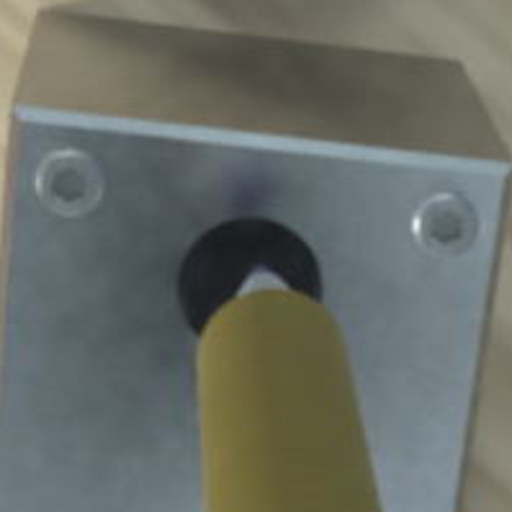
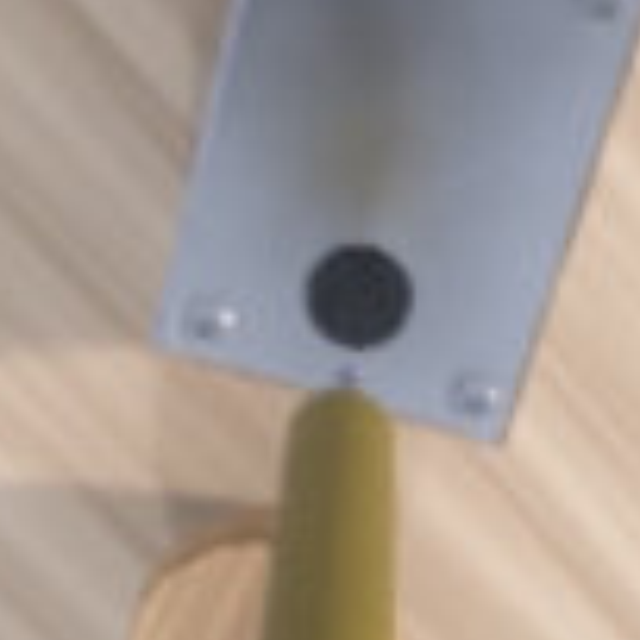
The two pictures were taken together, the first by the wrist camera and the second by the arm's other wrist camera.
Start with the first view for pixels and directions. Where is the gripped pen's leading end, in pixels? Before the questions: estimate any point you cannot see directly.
(260, 271)

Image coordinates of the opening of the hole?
(250, 288)

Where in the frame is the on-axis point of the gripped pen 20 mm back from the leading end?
(271, 351)

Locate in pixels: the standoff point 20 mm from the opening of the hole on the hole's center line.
(257, 359)

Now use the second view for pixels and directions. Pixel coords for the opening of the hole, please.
(358, 297)

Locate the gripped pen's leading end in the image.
(345, 371)

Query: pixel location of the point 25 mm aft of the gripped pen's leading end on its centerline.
(340, 450)

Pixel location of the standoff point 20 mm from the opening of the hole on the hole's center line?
(356, 355)

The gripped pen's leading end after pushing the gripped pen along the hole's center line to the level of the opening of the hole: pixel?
(347, 336)

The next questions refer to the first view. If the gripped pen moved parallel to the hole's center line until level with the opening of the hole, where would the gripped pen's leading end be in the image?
(256, 233)

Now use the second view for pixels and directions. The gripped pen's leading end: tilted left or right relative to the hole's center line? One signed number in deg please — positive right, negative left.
0

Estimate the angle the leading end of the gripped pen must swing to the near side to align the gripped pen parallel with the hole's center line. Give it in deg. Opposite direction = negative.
1

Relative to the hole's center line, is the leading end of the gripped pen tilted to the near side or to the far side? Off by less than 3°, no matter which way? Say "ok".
ok

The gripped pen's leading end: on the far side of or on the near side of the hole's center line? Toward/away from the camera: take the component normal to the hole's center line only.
far side

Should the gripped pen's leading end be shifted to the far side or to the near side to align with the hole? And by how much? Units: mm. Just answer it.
near side, 4.8 mm
